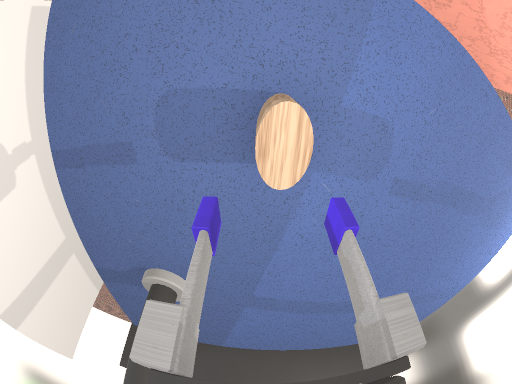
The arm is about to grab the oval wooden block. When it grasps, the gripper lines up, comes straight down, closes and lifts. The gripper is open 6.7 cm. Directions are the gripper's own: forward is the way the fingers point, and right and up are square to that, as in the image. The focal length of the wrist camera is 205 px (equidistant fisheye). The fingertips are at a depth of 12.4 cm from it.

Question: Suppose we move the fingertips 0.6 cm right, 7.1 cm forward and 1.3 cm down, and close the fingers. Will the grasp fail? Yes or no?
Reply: Yes

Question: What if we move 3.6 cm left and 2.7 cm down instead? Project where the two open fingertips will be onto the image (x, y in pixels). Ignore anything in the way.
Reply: [176, 238] and [268, 241]

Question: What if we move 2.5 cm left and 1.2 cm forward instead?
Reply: [186, 198] and [285, 199]

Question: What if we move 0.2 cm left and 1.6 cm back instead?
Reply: [212, 228] and [330, 228]

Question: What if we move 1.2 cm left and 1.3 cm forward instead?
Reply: [205, 198] and [305, 198]

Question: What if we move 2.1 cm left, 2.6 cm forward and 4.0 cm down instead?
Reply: [205, 227] and [285, 228]

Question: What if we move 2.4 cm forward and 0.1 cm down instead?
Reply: [225, 190] and [318, 190]

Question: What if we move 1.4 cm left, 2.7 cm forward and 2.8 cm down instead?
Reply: [212, 215] and [295, 216]
